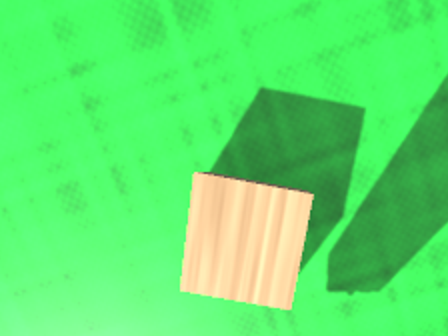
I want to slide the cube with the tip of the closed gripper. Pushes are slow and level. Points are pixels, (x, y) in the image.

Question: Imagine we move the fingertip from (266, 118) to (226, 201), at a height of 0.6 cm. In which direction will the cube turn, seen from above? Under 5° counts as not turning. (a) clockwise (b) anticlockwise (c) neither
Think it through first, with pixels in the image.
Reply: In the image, it goes mostly down.
The center of mass is at (247, 237).
The push's line passes left of the center of mass.
Pushing down, left of the center of mass, turns it counterclockwise.
Answer: b
